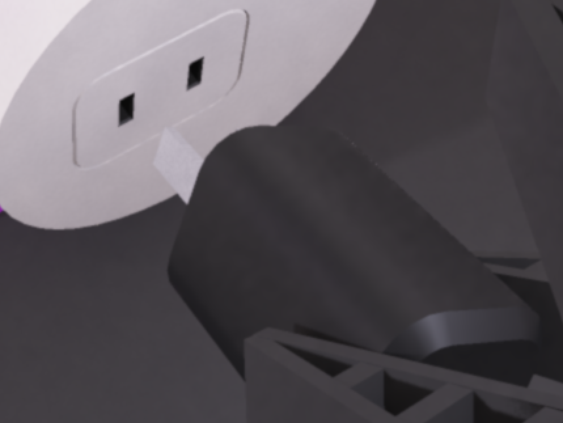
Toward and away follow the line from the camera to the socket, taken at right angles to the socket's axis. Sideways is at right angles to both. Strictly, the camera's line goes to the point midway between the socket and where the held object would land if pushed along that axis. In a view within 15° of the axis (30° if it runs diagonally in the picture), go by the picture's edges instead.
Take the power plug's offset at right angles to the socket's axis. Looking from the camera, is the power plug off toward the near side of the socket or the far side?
Near side
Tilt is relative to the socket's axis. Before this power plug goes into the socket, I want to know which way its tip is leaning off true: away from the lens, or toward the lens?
Away from the lens
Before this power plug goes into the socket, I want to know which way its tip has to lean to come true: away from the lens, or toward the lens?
Toward the lens
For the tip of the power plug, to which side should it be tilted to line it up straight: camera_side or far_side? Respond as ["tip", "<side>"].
["tip", "camera_side"]
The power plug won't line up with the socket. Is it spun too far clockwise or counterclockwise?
It's spun 28.0° too far clockwise.
